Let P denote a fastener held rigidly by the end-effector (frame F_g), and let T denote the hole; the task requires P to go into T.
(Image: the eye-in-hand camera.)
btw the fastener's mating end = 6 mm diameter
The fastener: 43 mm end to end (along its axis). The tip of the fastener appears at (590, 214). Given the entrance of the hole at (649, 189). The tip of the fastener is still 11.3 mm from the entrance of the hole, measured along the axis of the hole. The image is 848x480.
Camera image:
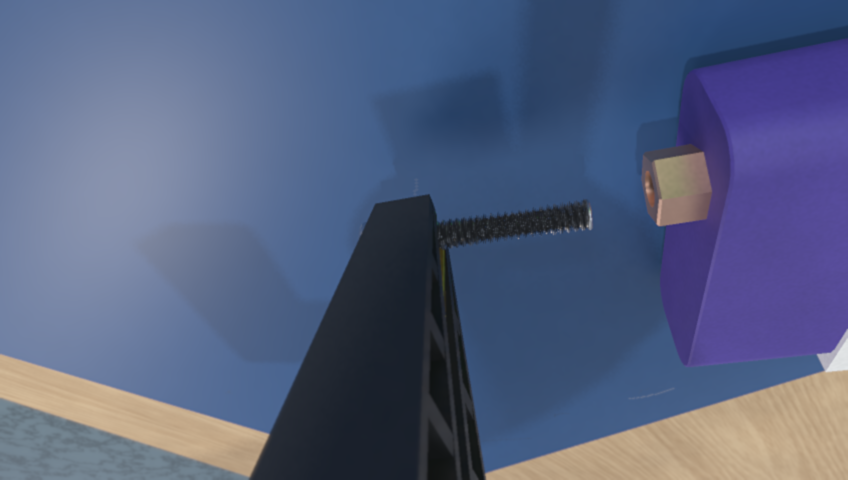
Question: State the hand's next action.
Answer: Shift the fastener 3 mm toward the top of the picture and 2 mm to the far side. Then guide it straight in.
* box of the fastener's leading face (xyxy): [587, 198, 592, 229]
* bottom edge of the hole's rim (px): (652, 207)
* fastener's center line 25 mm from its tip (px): (456, 232)
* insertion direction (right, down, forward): [0.97, -0.15, -0.20]
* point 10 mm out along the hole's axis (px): (593, 198)
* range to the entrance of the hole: 11.1 cm
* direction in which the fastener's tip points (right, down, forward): [0.97, -0.13, -0.18]
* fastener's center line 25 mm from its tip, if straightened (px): (456, 235)
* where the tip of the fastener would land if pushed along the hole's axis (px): (654, 203)
